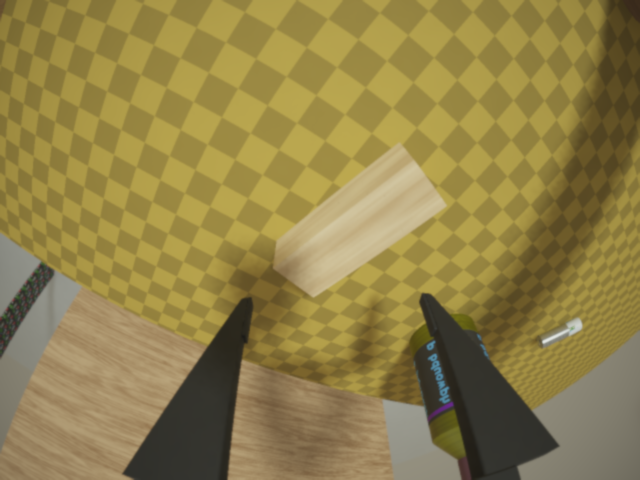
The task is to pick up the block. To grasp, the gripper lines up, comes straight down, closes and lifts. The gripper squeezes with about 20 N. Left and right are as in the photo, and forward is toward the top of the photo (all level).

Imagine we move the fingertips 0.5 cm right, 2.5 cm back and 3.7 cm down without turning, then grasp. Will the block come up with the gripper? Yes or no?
No

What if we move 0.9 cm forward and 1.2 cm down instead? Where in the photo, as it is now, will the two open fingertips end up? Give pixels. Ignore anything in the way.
(253, 264) and (417, 261)

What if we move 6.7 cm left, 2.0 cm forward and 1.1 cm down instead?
(109, 248) and (253, 246)
